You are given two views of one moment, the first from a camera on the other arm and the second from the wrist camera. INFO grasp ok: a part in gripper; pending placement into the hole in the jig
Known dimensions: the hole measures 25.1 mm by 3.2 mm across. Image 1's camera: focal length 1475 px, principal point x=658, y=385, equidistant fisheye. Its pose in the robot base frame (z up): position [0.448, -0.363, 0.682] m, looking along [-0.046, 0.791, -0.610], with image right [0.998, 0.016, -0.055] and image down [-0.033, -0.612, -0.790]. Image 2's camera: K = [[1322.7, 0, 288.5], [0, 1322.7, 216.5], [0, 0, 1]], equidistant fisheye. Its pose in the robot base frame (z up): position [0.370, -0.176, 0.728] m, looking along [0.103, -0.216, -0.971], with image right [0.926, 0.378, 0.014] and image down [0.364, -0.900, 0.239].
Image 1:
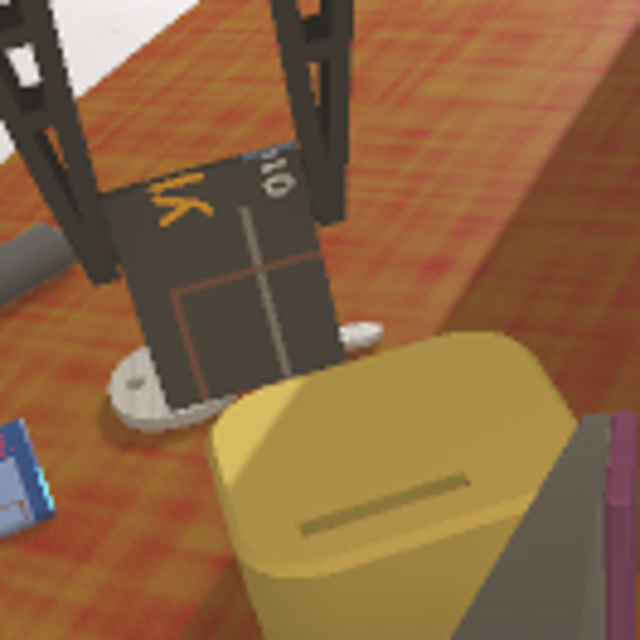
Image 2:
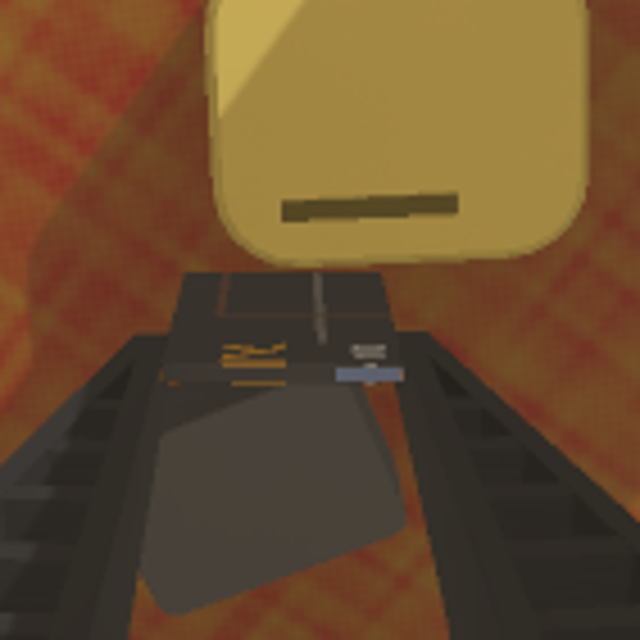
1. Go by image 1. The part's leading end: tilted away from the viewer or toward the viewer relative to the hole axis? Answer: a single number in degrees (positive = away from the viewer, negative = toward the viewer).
0

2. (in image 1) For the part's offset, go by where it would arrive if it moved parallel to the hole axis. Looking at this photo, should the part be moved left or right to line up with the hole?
It should be moved right.

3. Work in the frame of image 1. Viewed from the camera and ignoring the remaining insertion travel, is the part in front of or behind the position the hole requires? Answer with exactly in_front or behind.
in_front

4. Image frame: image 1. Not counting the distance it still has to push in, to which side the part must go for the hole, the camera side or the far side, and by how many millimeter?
To the far side, 3.0 mm.

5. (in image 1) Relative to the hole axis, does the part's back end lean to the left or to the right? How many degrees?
Left, 1°
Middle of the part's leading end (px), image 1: x=257, y=384
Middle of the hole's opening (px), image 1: x=383, y=504
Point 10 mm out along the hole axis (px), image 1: x=371, y=451
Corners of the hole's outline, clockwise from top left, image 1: x=297, y=523, x=463, y=471, x=470, y=485, x=302, y=538
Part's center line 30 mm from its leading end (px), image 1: x=202, y=183
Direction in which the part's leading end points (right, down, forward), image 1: [0.07, 0.79, 0.61]
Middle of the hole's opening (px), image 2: x=370, y=207
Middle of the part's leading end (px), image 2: x=283, y=280
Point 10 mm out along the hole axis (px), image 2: x=375, y=224
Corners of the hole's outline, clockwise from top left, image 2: x=281, y=200, x=457, y=192, x=458, y=214, x=282, y=222
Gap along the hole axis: 27.7 mm
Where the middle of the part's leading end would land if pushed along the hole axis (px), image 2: x=281, y=225
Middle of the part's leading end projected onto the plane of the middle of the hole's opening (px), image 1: x=301, y=540

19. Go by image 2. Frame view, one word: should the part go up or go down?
up

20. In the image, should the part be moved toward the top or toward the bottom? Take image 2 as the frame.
Top
